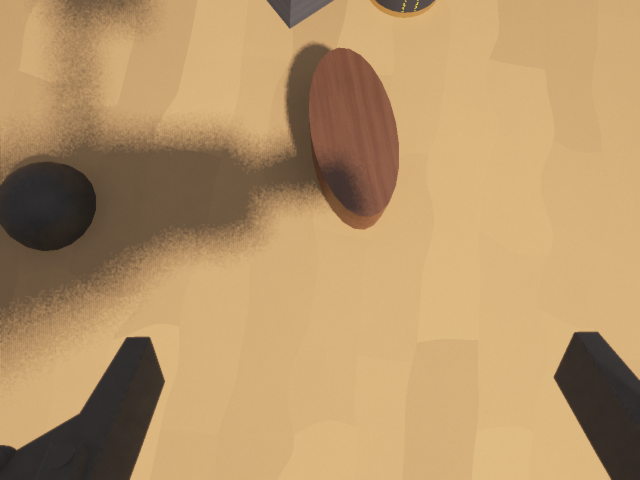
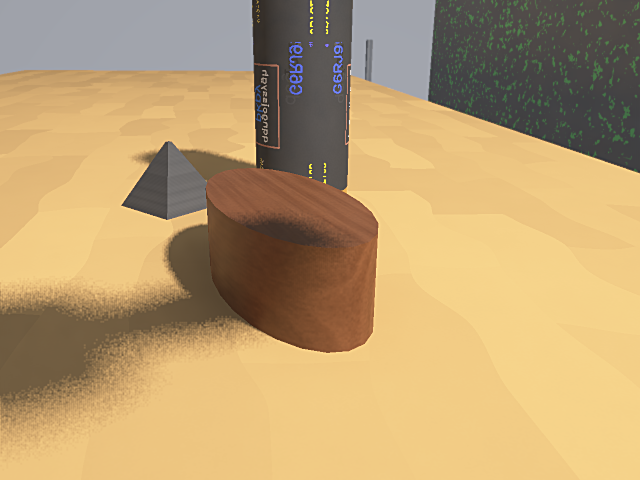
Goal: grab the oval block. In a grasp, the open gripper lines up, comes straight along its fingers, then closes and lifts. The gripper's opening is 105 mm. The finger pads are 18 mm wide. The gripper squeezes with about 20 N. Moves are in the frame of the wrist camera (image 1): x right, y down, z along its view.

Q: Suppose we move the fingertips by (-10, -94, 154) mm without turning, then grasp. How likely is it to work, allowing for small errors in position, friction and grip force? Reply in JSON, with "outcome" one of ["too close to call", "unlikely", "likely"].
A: {"outcome": "likely"}
